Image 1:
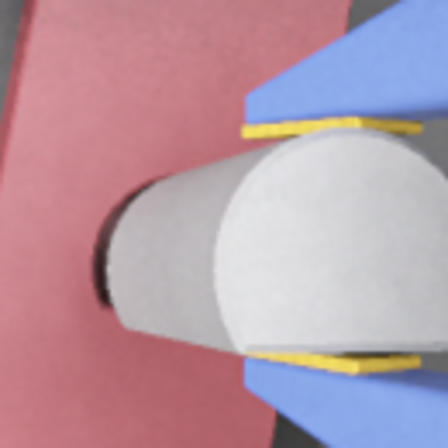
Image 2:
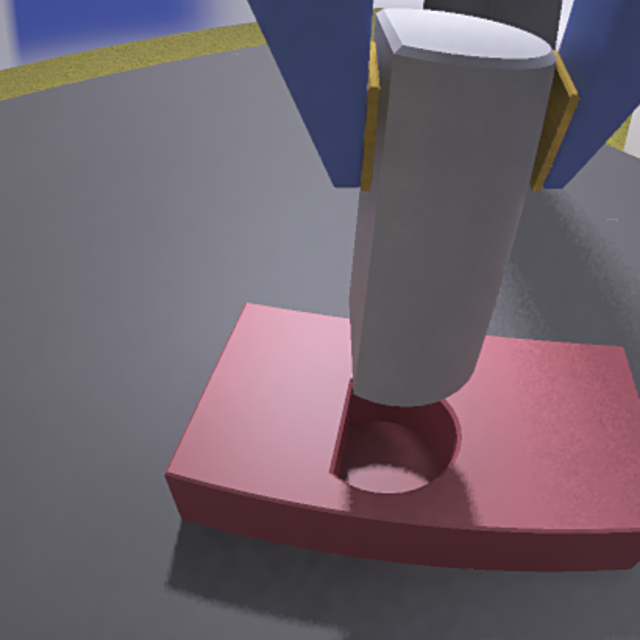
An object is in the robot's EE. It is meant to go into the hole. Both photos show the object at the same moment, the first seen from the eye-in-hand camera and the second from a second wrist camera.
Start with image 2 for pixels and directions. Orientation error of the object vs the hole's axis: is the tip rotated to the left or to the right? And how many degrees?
2° left

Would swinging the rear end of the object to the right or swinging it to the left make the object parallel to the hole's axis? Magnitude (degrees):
2° left

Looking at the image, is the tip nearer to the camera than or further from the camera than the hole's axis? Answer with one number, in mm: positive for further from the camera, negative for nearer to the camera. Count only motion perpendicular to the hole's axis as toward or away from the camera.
3.4

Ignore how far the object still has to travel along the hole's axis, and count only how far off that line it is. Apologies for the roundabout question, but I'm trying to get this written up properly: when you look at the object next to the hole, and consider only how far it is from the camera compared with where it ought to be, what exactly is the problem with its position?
It's too far from the camera

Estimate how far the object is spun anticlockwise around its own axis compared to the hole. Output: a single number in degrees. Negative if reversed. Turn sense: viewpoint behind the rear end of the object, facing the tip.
11

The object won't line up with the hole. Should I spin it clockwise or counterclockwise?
Spin it 11° clockwise.
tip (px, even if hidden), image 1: [203, 269]
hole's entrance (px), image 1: [183, 267]
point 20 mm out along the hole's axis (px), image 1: [210, 269]
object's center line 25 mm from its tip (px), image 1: [245, 269]
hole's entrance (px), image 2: [385, 429]
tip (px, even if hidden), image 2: [396, 346]
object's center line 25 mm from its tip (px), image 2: [413, 257]
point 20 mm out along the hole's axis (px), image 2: [394, 378]
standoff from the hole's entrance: 26.9 mm
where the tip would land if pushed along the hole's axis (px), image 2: [385, 419]
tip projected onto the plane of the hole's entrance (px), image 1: [167, 266]

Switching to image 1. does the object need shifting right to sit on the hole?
yes

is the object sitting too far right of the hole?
no

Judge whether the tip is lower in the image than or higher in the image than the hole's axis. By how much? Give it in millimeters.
0.2 mm higher
